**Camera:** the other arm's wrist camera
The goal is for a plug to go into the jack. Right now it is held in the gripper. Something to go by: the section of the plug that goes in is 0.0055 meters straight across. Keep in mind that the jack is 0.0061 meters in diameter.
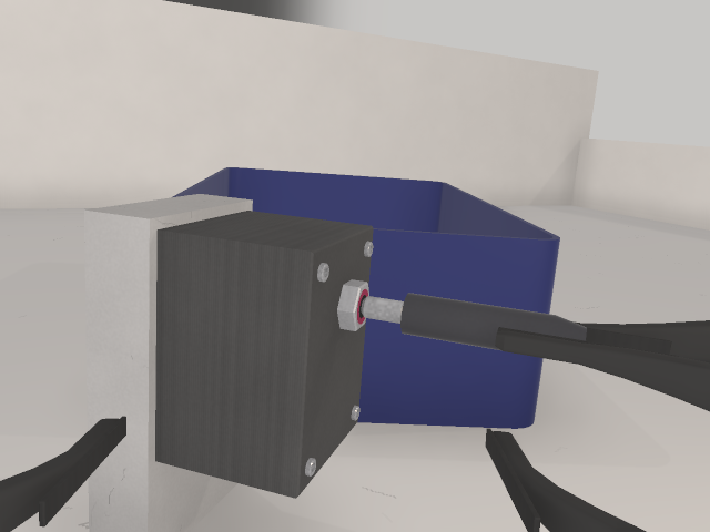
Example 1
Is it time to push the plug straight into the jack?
Yes. It's lined up and straight, so guide it straight in.
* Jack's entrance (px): (362,306)
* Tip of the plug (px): (363,306)
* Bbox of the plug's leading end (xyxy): [361, 298, 365, 313]
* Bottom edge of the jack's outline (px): (360,318)
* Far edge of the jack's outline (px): (366,307)
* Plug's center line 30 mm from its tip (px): (483,325)
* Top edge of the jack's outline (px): (364,294)
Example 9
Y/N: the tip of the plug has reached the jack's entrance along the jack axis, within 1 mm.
Yes
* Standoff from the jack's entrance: 0.0002 m
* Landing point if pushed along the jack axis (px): (363,306)
